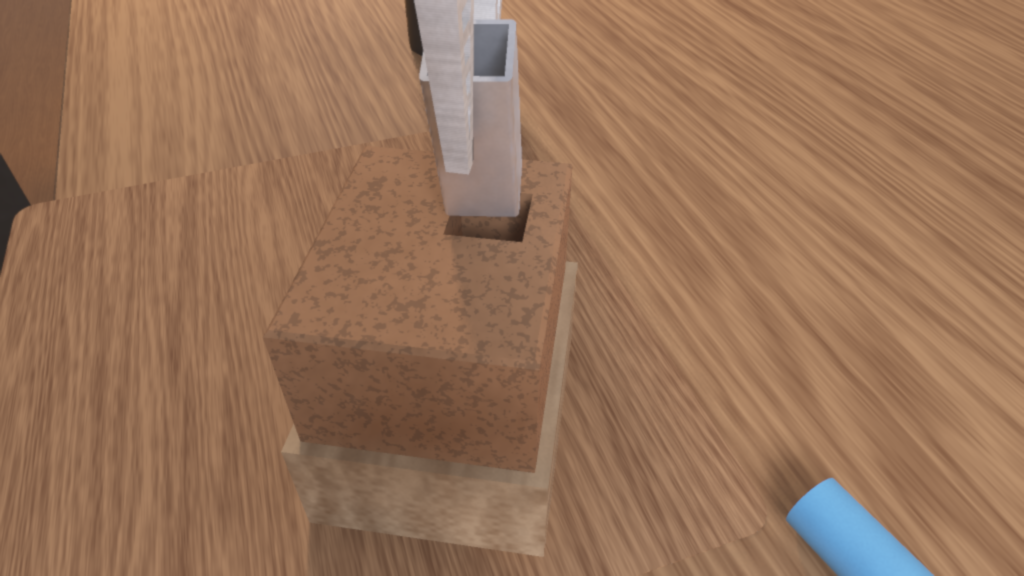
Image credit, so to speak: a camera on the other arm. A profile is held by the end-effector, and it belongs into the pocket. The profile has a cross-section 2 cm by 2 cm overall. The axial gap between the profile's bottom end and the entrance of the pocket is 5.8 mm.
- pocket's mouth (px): (489, 213)
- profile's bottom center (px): (484, 187)
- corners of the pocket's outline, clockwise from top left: (459, 187), (533, 193), (522, 242), (443, 234)
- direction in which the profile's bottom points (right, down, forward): [0.04, 0.52, 0.85]
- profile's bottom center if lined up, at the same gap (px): (489, 196)
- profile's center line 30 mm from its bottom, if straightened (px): (480, 88)
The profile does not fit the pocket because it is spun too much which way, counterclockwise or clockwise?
counterclockwise
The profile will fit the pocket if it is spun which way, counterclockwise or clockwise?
clockwise
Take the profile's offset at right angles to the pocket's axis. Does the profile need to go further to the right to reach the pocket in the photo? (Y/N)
Y
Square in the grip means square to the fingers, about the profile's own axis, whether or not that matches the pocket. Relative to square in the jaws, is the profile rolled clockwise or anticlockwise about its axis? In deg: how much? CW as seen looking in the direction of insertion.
anticlockwise, 5 degrees
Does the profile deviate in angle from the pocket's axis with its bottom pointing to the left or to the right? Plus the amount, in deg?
right, 3 degrees
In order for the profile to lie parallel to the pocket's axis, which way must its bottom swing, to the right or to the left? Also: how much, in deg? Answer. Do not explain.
left, 3 degrees
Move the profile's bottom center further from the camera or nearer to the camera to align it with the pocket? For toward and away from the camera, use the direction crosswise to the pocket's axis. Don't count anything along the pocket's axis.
nearer
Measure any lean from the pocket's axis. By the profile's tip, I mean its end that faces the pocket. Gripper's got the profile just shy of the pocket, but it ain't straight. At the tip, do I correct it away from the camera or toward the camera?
Toward
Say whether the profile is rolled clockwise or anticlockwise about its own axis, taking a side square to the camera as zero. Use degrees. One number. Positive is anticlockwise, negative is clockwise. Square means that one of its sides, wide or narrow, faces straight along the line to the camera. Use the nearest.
-9
